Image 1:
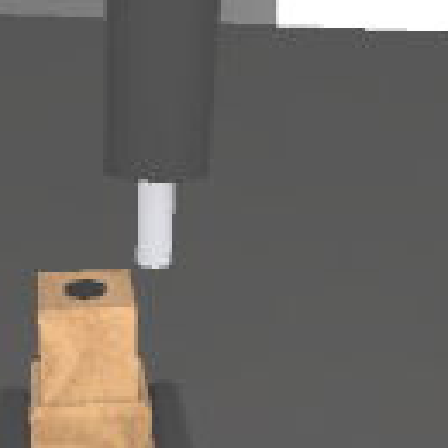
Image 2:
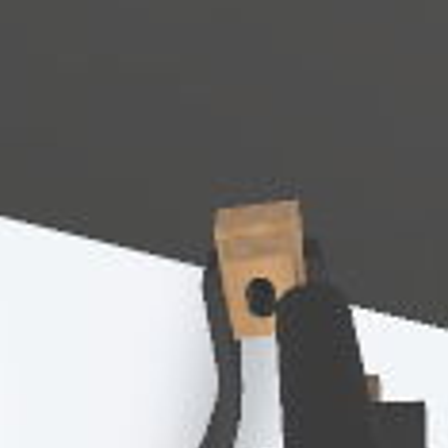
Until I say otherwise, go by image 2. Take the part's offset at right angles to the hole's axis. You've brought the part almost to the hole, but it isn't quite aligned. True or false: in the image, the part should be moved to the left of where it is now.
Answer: True

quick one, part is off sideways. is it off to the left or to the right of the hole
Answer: to the right

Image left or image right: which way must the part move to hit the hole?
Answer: Image left

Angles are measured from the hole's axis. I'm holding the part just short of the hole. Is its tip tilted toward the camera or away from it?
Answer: Away from the camera.

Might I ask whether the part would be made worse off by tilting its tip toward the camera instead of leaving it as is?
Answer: No

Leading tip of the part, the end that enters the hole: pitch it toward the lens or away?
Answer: Toward the lens

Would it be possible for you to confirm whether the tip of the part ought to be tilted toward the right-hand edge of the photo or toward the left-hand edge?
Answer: It ought to be tilted toward the right-hand edge.

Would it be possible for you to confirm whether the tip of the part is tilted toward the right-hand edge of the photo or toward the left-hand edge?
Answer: It is tilted toward the left-hand edge.
